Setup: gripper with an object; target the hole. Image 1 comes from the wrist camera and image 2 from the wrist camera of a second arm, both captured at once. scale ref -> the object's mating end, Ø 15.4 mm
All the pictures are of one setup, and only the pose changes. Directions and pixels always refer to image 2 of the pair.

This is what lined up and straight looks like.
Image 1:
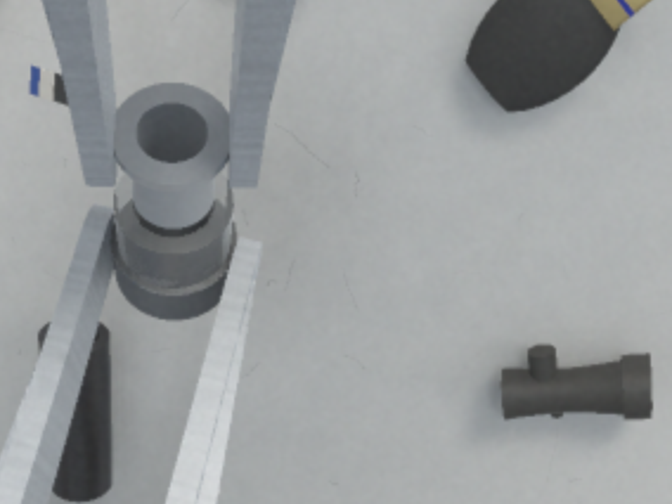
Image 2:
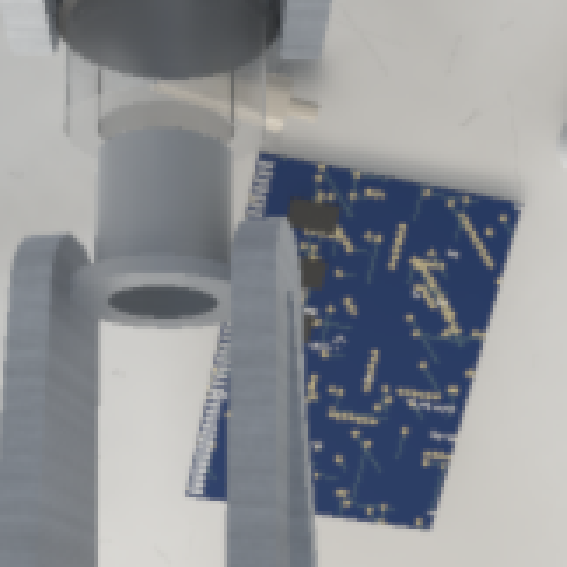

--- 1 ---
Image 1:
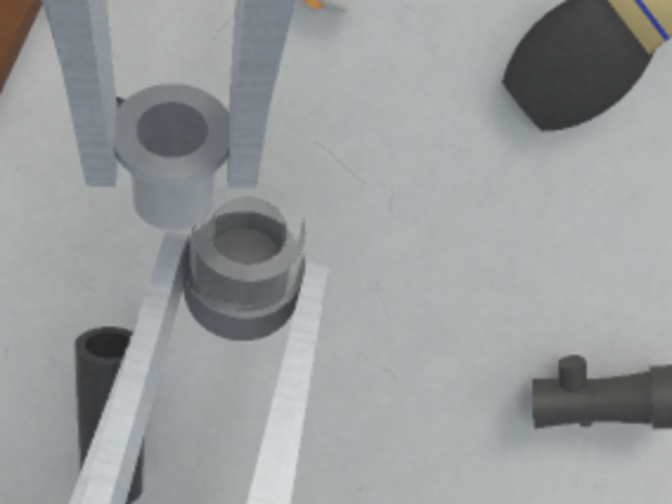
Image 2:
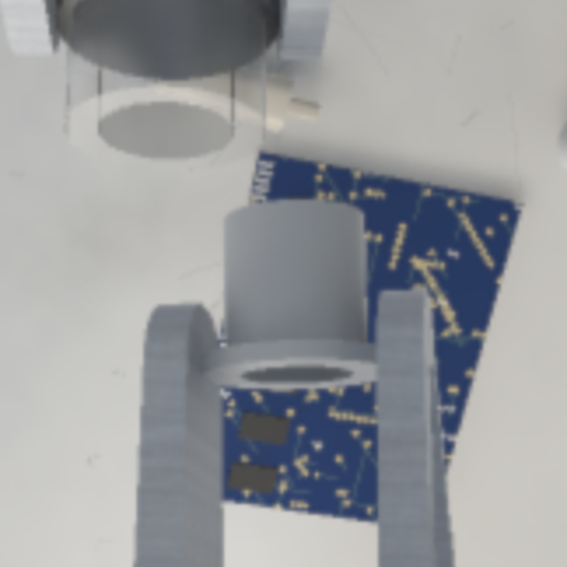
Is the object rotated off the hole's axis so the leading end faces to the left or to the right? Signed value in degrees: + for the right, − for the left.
-1

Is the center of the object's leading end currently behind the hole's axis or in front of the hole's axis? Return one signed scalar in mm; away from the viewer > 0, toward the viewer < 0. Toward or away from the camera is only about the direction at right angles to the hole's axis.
-3.8
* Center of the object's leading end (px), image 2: [293, 219]
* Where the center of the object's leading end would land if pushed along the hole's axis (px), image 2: [293, 118]
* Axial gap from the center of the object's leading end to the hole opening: 11.8 mm

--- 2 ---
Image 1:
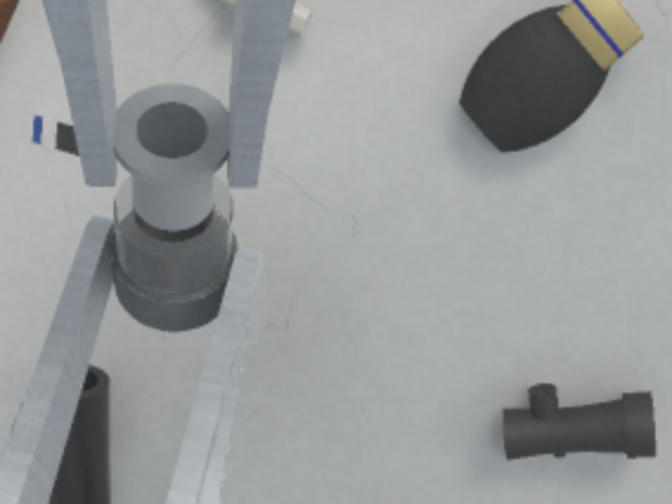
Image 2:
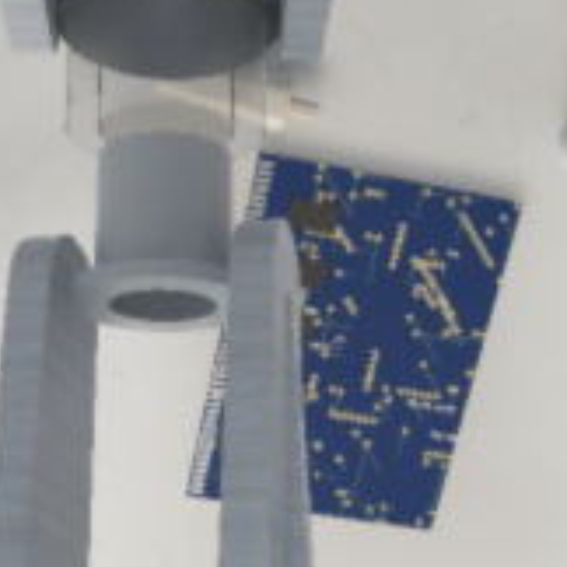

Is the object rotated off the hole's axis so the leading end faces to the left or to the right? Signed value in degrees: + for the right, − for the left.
0

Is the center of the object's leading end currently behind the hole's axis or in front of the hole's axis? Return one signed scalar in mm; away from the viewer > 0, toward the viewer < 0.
0.0
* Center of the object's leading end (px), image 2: [165, 160]
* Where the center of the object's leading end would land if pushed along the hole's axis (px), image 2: [165, 131]
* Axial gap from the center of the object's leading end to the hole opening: 3.4 mm
